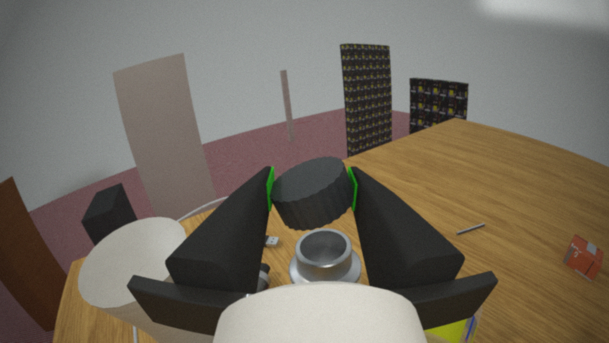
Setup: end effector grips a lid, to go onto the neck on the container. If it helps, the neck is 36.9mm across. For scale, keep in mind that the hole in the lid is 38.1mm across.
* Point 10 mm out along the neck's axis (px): (322, 233)
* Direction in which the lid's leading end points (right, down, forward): [0.38, 0.84, 0.39]
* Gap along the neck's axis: 31.9 mm
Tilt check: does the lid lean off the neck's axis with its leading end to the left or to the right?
Right
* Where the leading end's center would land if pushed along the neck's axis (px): (321, 245)
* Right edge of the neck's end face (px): (350, 242)
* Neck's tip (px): (323, 245)
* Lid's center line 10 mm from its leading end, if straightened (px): (316, 189)
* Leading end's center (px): (317, 204)
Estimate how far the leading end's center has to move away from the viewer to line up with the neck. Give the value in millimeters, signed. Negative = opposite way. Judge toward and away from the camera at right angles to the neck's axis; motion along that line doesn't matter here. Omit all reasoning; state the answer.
0.1
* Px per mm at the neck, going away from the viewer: 1.0
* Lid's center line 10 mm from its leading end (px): (311, 190)
